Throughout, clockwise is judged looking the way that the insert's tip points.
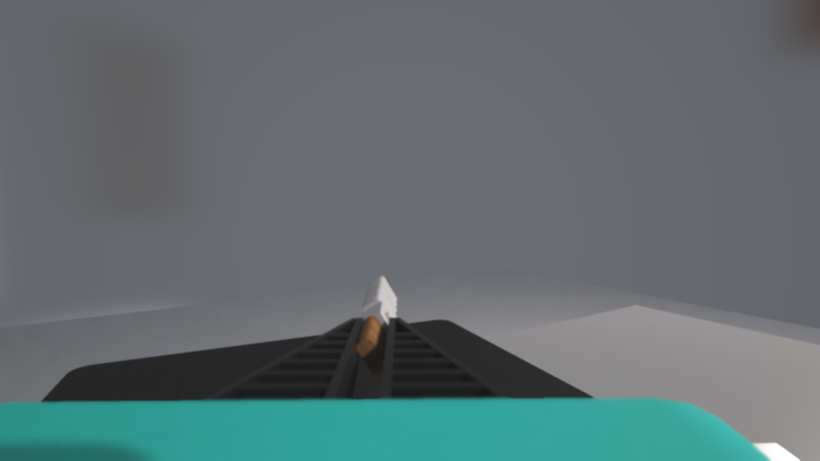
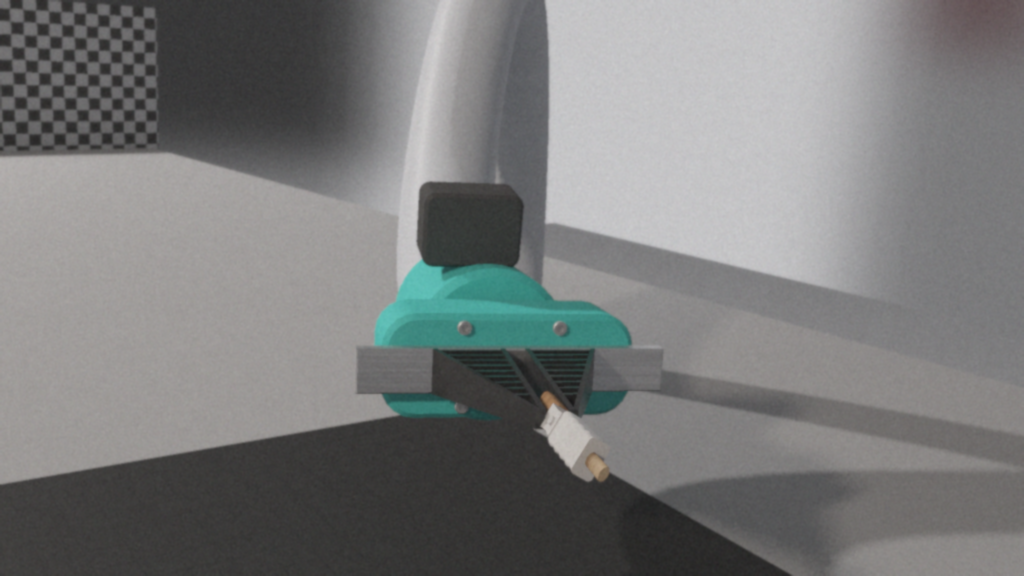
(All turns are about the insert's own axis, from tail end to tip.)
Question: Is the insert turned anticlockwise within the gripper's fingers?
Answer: yes
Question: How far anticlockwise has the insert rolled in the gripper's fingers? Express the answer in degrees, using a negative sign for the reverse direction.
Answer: 30
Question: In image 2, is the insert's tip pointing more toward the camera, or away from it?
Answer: toward
